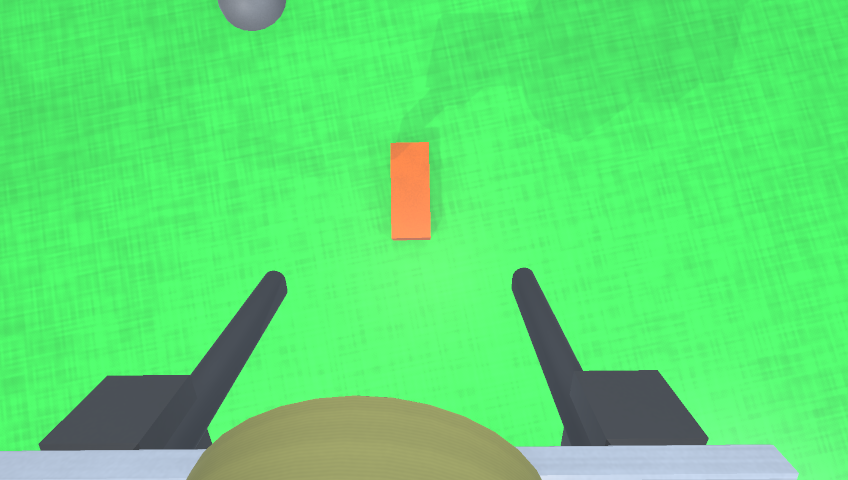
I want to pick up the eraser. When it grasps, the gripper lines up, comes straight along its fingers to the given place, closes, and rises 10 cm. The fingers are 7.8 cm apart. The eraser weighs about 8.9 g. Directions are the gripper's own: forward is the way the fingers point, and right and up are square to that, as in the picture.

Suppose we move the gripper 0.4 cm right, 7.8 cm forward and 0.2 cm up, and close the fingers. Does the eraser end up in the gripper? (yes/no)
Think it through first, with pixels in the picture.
Open fingertips: (341, 204) and (489, 202)
Their height above the table: 0.7 cm
Way in: clear.
The fingers overlap it by 0.7 cm from their tips.
Width at the pads: 1.9 cm
Once gripped, the pads press on it head-on.
Weight: about 8.9 g
Center of mass: (410, 191)
The pads can hold that.
Answer: yes
